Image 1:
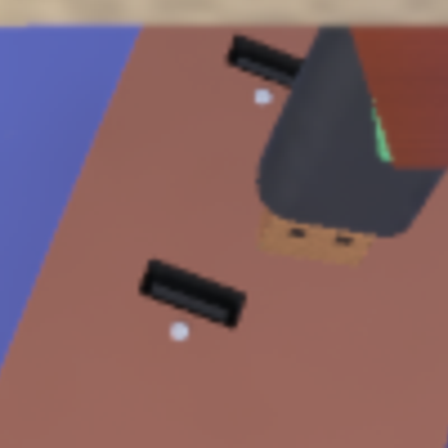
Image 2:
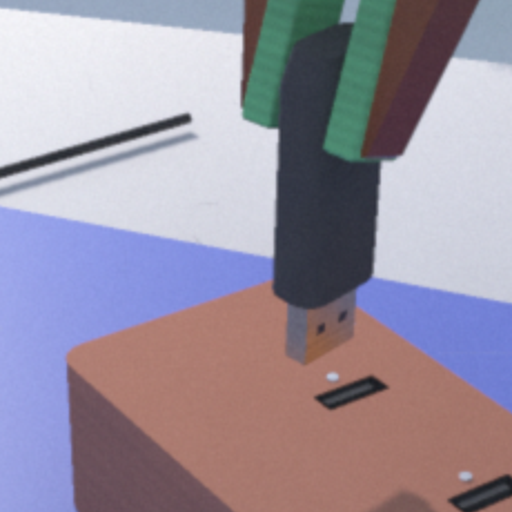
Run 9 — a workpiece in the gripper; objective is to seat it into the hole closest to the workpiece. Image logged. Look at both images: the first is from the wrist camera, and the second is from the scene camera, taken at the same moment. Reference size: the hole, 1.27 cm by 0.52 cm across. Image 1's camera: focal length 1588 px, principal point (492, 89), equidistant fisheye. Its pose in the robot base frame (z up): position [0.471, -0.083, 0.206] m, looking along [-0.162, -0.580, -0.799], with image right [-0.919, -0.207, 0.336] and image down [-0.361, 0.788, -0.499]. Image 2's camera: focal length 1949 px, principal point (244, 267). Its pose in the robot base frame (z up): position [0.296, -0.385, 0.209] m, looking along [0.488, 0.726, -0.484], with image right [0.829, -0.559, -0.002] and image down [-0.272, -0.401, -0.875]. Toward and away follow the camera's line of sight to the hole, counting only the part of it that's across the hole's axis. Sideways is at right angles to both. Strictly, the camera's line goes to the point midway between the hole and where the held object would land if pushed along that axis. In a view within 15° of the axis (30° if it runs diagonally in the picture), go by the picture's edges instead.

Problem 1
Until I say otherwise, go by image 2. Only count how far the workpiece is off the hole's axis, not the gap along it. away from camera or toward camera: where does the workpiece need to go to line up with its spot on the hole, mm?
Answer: away from camera, 10 mm
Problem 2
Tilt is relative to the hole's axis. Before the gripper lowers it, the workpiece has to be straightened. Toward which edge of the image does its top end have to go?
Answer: Left
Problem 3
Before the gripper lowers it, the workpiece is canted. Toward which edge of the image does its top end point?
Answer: Right
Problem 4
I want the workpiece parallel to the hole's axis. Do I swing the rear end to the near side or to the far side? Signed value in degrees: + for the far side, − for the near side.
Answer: 2.2
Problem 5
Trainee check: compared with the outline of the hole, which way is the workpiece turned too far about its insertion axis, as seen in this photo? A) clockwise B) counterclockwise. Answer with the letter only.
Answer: B
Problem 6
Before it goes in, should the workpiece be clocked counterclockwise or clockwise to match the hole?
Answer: clockwise
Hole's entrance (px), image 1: (192, 293)
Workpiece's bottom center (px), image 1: (308, 242)
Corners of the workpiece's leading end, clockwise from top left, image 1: (258, 216), (359, 233), (358, 267), (256, 251)
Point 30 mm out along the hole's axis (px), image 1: (242, 182)
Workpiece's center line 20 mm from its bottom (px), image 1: (356, 154)
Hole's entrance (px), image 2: (351, 392)
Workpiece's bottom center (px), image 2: (319, 346)
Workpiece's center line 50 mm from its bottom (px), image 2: (335, 64)
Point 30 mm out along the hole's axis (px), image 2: (356, 235)
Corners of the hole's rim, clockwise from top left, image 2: (311, 397), (372, 374), (391, 388), (330, 411)
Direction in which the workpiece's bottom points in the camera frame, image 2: [-0.03, 0.85, 0.52]
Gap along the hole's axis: 15 mm
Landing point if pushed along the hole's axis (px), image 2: (318, 423)
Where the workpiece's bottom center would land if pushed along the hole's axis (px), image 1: (280, 292)
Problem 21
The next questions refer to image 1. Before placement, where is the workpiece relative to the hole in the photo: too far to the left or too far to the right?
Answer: It's too far to the right.
